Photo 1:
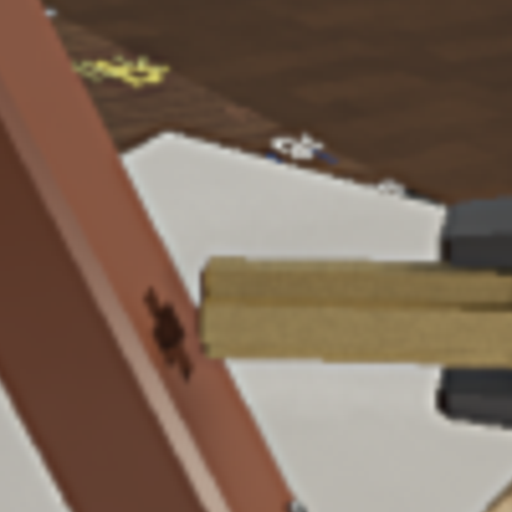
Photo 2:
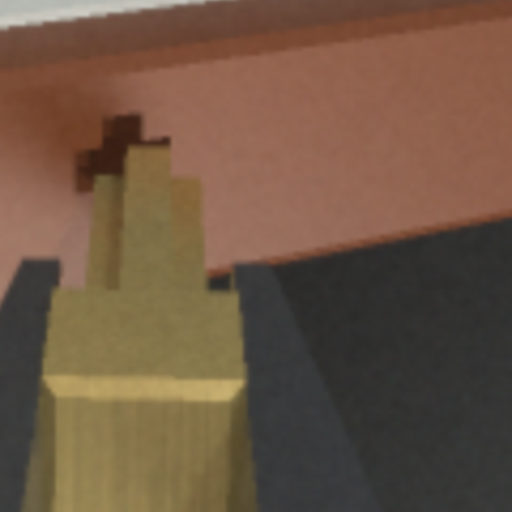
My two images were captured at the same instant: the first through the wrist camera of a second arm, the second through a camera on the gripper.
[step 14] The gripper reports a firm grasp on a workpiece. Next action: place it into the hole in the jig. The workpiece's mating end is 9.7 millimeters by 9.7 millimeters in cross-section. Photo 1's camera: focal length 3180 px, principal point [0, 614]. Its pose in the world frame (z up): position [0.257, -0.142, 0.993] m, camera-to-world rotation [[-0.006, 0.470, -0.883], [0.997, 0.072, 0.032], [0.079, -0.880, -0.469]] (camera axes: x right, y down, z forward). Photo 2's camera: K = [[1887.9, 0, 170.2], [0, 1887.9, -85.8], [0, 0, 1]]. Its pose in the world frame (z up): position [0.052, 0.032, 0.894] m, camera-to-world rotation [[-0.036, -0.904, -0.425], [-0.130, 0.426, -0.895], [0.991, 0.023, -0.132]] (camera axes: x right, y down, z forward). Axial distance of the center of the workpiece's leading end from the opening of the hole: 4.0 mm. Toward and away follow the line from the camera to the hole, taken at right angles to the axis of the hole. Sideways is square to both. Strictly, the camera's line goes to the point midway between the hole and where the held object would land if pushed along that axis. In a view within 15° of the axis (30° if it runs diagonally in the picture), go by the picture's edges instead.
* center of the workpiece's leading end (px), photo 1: [203, 307]
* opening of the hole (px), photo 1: [169, 333]
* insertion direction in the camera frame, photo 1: [-0.86, 0.33, 0.39]
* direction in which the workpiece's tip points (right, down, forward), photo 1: [-0.98, -0.04, 0.21]
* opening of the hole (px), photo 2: [123, 165]
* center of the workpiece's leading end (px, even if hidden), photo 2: [148, 194]
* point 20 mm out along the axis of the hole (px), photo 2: [219, 239]
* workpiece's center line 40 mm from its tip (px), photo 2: [142, 407]
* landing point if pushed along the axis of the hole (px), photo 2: [130, 180]
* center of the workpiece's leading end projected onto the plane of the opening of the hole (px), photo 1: [168, 322]

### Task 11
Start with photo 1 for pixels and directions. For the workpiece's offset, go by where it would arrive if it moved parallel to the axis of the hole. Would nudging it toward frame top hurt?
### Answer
Yes

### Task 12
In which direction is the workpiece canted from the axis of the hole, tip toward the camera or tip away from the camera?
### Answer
toward

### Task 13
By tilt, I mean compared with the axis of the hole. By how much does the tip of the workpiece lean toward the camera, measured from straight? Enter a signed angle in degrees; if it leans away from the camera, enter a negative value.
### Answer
8°

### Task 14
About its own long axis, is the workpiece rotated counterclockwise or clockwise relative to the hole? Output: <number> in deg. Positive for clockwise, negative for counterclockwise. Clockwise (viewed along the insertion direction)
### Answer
2

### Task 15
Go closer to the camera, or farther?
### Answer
Closer.

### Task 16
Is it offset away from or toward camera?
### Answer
Away

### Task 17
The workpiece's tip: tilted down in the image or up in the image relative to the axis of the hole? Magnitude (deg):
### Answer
up, 24 degrees

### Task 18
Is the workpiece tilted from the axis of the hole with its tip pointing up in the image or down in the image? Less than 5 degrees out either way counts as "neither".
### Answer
up

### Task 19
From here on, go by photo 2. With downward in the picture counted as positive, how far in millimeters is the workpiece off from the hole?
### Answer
+0.7 mm

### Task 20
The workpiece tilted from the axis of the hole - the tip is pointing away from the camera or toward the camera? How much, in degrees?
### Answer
away, 18 degrees
